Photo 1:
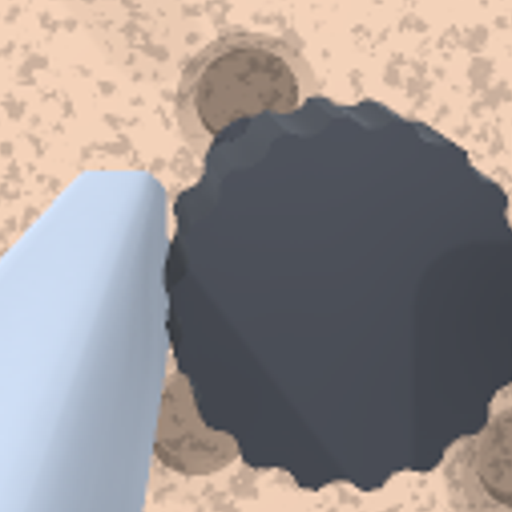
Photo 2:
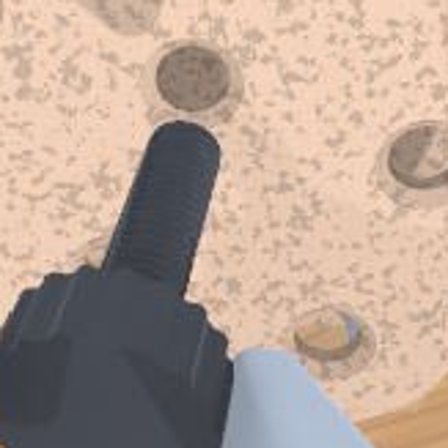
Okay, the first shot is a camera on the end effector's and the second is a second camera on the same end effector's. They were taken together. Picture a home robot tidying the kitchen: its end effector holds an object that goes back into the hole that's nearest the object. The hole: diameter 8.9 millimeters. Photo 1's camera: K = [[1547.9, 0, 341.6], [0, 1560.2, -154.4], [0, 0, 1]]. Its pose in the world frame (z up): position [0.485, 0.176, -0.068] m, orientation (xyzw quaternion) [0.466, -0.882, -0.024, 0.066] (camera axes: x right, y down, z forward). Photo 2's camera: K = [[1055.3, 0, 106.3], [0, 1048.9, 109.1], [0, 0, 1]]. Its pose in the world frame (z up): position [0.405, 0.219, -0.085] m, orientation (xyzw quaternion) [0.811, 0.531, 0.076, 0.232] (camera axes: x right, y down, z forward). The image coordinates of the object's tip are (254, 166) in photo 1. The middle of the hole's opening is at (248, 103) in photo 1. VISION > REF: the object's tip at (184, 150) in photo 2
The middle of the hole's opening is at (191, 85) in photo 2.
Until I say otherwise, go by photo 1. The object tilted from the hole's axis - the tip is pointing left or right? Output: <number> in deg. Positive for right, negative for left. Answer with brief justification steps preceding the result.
Tip at (254, 166)
30 mm back along its center line: (330, 268)
If it were straight, that would be at (275, 332)
The difference has a component of 62.3 px right
At about 17.89 px/mm, that's 62.3 / 17.89 = 3.5 mm
Its tail end leans asin(3.5 / 30) = 7° that way, so its tip points left
So: -7
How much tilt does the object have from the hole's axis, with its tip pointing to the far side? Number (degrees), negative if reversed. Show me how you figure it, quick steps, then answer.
Tip at (254, 166)
30 mm back along its center line: (330, 268)
If it were straight, that would be at (275, 332)
The difference has a component of 53.1 px to the near side
At about 17.27 px/mm, that's 53.1 / 17.27 = 3.1 mm
Its tail end leans asin(3.1 / 30) = 6° that way, so its tip points to the far side
So: 6
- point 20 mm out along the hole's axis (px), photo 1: (257, 178)
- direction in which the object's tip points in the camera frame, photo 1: [-0.20, 0.01, 0.98]
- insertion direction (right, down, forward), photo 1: [-0.09, -0.10, 0.99]
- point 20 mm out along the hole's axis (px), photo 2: (181, 171)
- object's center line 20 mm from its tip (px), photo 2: (144, 276)
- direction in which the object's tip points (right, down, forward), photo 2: [0.24, -0.53, 0.81]
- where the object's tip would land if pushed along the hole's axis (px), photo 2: (192, 83)
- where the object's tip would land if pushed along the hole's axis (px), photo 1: (247, 107)
